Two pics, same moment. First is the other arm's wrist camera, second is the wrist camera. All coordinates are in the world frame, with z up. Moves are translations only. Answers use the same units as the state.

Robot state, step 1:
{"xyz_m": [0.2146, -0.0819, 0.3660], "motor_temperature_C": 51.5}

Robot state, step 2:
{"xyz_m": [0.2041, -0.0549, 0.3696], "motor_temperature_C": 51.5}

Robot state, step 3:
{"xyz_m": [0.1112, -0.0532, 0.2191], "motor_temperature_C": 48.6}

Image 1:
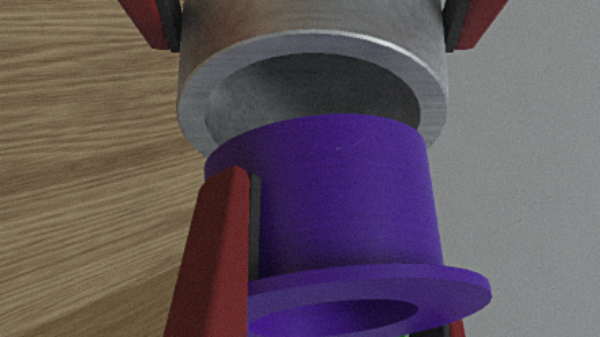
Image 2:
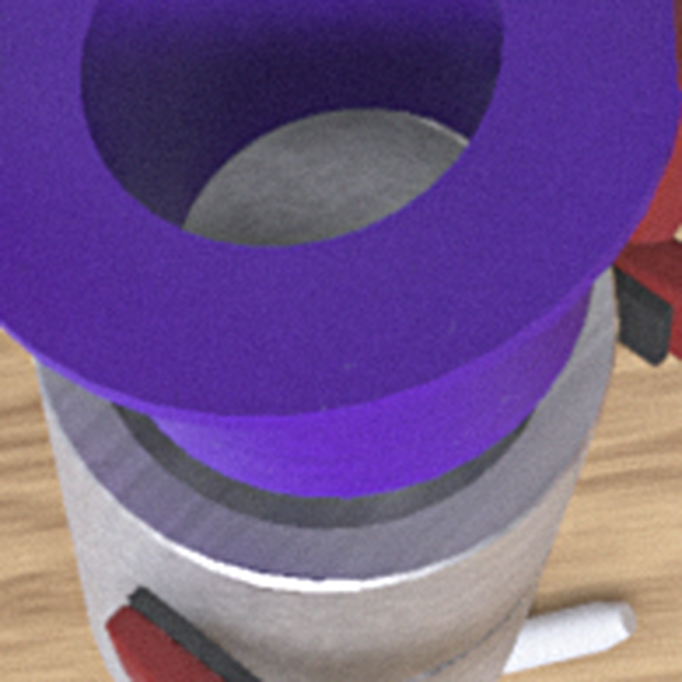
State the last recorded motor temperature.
48.6 C

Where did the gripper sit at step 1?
[0.2146, -0.0819, 0.3660]

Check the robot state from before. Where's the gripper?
[0.1112, -0.0532, 0.2191]
